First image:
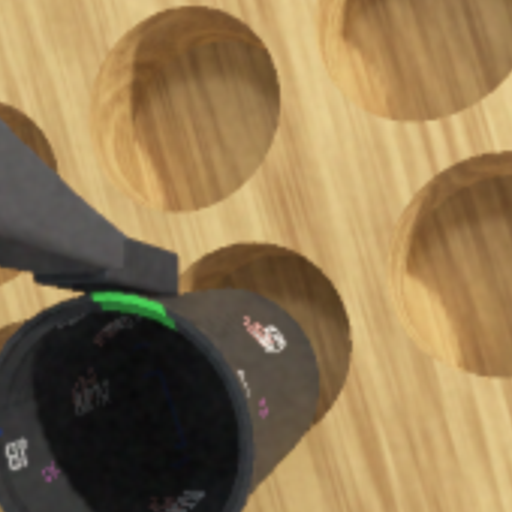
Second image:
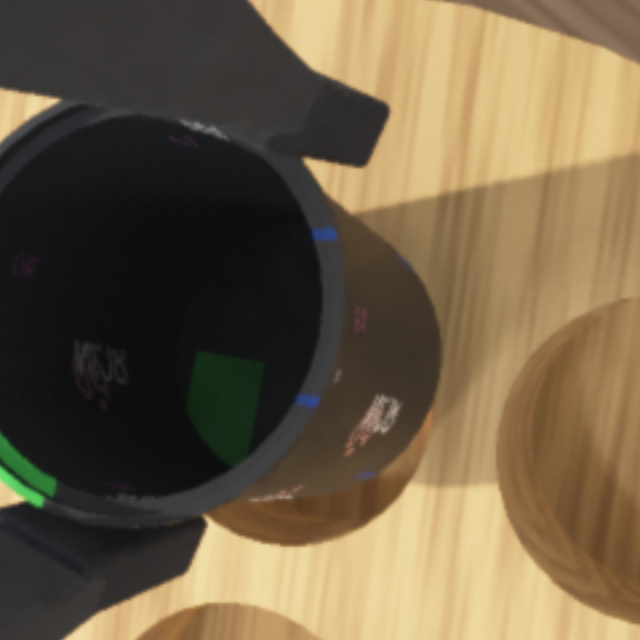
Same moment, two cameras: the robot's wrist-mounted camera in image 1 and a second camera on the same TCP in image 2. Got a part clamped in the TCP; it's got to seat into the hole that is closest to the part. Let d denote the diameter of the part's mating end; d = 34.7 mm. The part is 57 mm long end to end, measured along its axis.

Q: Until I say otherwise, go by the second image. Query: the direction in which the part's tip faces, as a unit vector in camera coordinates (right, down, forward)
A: [0.29, 0.11, 0.95]
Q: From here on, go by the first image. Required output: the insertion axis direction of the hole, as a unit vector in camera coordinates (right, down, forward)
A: [0.35, -0.03, 0.94]
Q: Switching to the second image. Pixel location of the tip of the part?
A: (303, 355)
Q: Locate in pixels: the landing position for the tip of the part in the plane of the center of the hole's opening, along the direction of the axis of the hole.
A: (320, 352)
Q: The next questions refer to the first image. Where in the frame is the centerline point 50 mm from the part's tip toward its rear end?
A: (128, 433)
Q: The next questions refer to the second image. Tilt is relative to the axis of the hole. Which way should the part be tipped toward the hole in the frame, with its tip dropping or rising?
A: rising
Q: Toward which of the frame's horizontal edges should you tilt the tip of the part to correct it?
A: Toward the top edge
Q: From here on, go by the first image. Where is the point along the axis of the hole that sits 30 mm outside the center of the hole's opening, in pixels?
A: (196, 340)
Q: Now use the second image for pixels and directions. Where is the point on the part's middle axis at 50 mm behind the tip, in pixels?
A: (154, 309)
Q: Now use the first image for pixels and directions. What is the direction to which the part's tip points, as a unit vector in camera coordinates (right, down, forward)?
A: [0.32, -0.18, 0.93]
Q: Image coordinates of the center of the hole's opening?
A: (248, 346)
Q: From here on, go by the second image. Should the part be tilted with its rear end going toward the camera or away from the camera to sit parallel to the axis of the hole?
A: Away
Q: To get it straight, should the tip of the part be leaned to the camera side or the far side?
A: Lean it 4° to the camera side.
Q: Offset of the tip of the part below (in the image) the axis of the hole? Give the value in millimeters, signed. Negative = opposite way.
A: -4.2
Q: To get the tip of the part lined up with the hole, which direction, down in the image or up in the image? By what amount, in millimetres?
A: Down, 4.2 mm
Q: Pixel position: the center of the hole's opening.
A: (284, 393)
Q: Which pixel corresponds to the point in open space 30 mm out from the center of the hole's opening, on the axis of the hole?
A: (193, 414)
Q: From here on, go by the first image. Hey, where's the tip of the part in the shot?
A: (227, 381)
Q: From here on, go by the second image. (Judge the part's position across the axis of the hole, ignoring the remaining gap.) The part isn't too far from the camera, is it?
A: No, it isn't.
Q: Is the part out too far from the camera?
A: No
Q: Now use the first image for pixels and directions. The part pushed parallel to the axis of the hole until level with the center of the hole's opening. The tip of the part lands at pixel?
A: (237, 382)
